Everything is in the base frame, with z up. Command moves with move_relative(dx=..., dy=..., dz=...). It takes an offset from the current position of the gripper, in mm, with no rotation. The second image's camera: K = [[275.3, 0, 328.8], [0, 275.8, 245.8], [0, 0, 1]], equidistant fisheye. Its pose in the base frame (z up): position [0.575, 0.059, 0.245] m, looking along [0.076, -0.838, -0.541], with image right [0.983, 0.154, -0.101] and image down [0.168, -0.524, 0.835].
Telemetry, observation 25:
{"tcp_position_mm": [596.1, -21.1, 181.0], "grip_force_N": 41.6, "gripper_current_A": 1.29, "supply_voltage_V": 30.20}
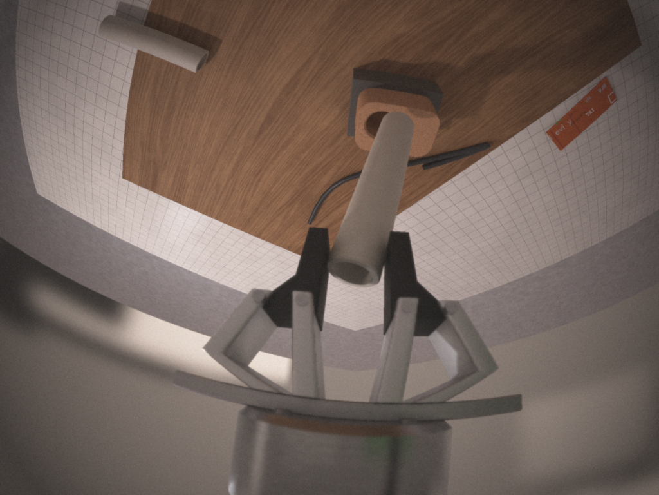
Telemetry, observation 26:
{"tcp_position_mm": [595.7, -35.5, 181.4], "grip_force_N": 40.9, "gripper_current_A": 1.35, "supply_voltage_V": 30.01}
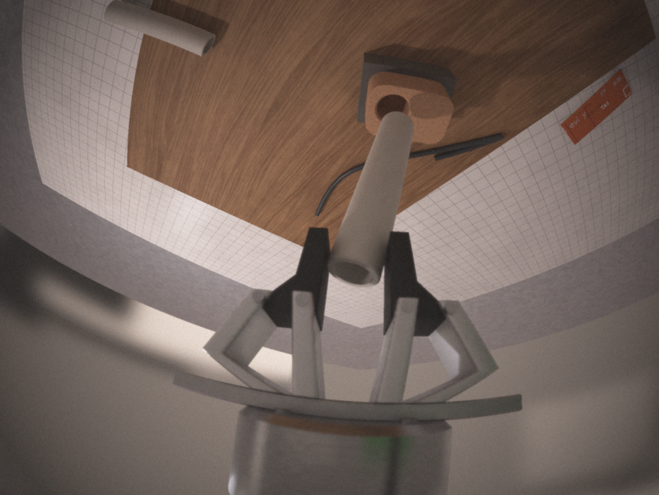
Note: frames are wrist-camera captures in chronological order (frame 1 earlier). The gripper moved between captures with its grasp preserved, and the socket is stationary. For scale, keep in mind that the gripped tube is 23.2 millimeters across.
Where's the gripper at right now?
[595.7, -35.5, 181.4]
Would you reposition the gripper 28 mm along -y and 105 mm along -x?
move_relative(dx=-105.0, dy=-28.0, dz=0.0)
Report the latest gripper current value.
1.35 A
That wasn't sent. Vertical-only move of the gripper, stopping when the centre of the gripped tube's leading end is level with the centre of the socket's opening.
move_relative(dx=0.0, dy=0.0, dz=-21.3)
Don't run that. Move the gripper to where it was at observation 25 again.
move_relative(dx=0.4, dy=14.4, dz=-0.4)
